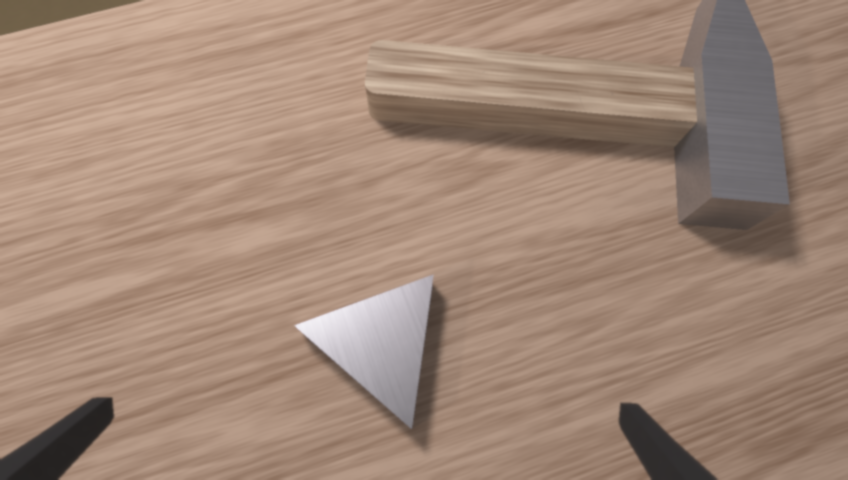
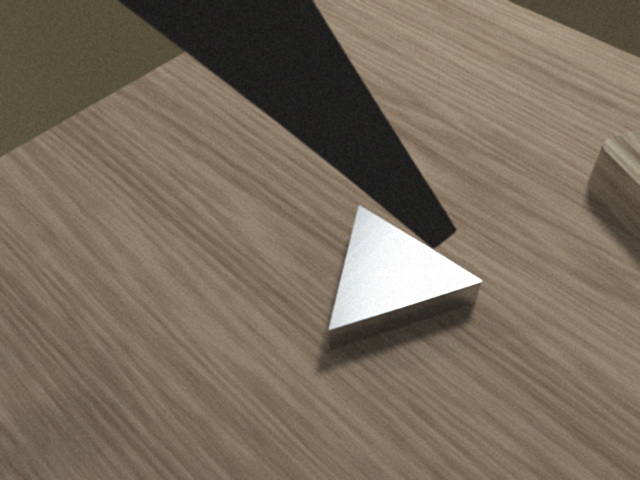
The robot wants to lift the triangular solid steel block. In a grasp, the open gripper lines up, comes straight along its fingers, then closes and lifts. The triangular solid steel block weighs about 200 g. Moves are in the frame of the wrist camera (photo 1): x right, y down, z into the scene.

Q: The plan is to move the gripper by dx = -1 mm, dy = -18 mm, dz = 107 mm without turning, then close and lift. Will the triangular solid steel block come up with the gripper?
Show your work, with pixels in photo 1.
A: Open fingertips: (256, 285) and (527, 289)
Their height above the table: 22 mm
Way in: clear.
Between the pads: nothing. They close 6 mm short of it.
Answer: No.
